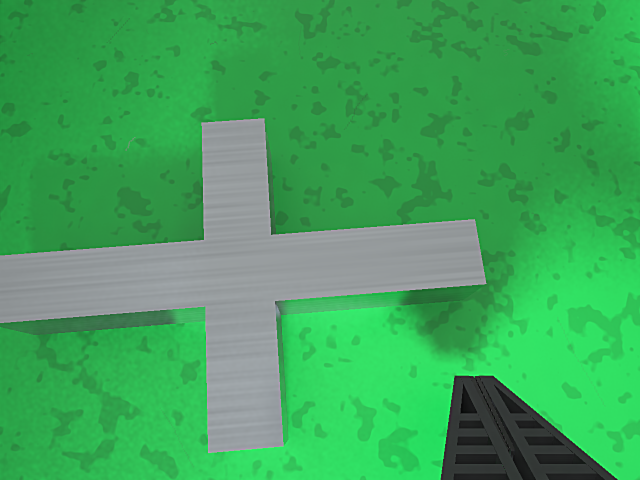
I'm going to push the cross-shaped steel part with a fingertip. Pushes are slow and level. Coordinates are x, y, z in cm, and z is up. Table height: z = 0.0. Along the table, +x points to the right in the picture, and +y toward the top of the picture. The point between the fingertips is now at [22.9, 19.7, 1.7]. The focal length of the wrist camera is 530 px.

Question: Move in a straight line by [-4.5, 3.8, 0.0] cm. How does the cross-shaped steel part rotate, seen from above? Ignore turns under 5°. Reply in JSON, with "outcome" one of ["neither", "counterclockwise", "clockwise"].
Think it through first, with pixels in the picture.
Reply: The push goes from [471, 396] to [310, 262].
In the picture, it goes mostly left.
The center of mass is at [244, 279].
The push's line passes above the center of mass.
Pushing left, above the center of mass, turns it counterclockwise.
Answer: {"outcome": "counterclockwise"}

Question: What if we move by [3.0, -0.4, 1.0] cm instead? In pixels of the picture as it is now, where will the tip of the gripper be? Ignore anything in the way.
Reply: [600, 412]

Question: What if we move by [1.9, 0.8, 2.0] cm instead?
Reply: [568, 362]

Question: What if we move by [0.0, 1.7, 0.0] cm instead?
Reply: [466, 333]
